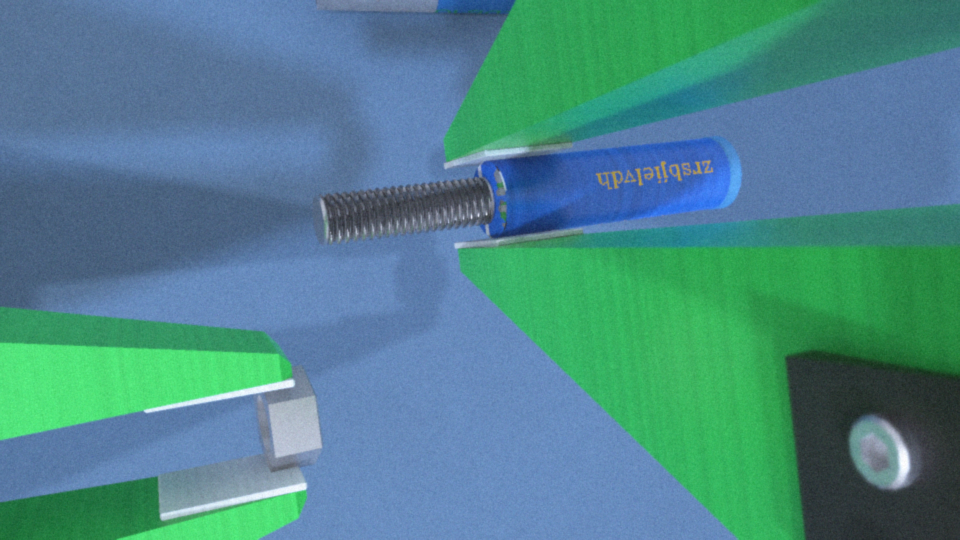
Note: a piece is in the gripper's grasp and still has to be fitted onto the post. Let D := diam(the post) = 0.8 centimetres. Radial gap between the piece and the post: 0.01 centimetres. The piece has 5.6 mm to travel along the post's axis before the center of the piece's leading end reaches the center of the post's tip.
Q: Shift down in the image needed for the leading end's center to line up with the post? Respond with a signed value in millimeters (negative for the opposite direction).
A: -28

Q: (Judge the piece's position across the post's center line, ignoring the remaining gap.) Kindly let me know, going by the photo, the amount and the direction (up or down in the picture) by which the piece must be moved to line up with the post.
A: Up, 28 mm

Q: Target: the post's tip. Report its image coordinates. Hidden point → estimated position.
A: [318, 220]

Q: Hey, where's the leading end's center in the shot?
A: [310, 414]

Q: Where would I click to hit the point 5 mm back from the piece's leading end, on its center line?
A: [276, 421]

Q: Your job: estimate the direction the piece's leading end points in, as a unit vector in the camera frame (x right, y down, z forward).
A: [0.91, -0.14, 0.40]

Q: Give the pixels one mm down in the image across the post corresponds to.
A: 6.7

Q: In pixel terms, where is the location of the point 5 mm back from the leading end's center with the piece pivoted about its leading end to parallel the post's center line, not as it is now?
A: [276, 421]

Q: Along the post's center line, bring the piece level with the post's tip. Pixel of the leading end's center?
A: [347, 406]

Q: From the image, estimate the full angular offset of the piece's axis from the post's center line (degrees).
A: 1 degree
